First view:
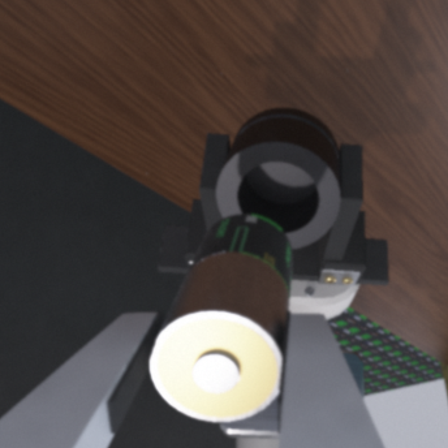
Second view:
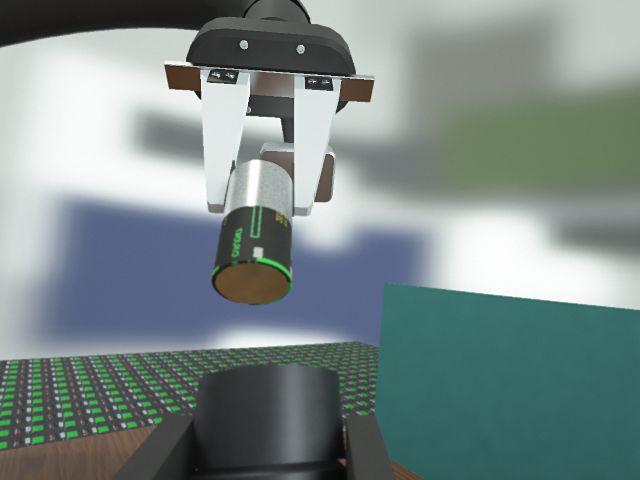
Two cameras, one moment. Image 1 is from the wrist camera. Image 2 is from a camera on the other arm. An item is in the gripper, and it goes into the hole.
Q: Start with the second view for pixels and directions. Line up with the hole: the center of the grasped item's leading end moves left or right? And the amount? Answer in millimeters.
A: 6.2 mm right

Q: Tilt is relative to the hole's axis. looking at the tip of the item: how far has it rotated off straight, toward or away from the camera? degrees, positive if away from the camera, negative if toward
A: -10°

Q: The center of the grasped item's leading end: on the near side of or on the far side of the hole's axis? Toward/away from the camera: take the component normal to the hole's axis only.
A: Near side

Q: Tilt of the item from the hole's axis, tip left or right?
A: Left

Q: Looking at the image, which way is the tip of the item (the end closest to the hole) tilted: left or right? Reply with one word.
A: left

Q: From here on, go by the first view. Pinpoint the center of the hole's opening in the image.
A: (278, 199)

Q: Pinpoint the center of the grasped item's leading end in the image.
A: (246, 256)

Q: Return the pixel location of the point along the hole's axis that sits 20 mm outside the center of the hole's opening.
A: (272, 233)

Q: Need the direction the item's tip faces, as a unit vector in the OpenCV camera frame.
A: [0.00, -0.37, 0.93]

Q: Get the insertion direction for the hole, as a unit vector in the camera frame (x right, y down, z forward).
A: [0.04, -0.53, 0.85]

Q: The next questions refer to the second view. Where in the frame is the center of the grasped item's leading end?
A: (252, 285)

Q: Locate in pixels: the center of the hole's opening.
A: (270, 380)

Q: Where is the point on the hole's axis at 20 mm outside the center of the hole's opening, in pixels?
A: (270, 314)

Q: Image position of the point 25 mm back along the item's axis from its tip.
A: (257, 229)

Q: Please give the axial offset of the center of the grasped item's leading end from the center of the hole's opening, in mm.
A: 29.6

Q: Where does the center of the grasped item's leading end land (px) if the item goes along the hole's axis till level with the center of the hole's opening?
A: (248, 380)

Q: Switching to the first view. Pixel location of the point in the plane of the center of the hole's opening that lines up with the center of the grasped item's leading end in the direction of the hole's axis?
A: (259, 202)

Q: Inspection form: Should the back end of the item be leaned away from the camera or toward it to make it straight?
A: The back end should be leaned 10° away from the camera.

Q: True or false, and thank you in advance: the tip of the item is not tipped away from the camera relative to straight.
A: False
